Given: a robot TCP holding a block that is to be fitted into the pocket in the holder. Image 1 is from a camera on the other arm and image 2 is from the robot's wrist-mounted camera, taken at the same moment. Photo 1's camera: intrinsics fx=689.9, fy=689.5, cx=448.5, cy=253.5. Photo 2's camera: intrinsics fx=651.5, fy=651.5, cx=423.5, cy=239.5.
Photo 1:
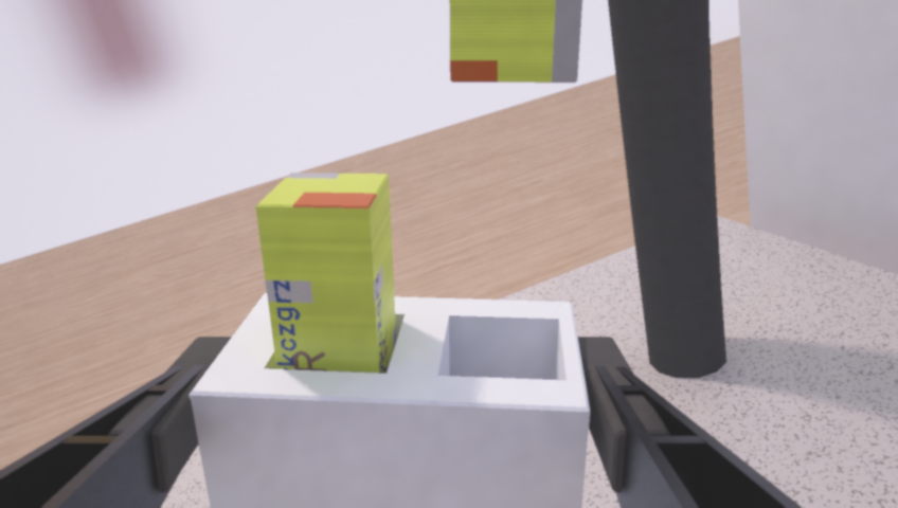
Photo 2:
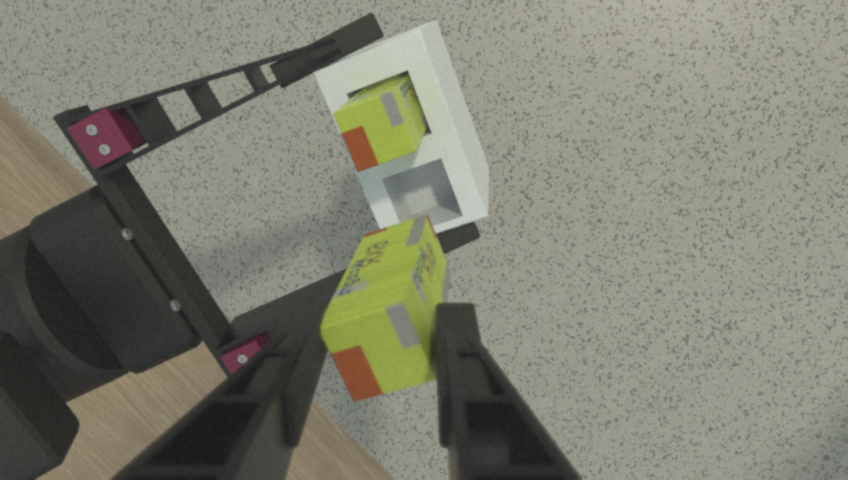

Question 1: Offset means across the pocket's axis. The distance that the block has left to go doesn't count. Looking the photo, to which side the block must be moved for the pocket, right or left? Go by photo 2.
Left

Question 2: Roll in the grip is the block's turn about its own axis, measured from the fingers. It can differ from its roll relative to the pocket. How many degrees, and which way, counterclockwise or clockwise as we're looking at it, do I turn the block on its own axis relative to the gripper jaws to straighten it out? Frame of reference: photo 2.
21 degrees clockwise

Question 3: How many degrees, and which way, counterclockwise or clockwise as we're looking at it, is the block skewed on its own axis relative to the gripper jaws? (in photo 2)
21 degrees counterclockwise

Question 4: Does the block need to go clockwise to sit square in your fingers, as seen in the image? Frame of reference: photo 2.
Yes
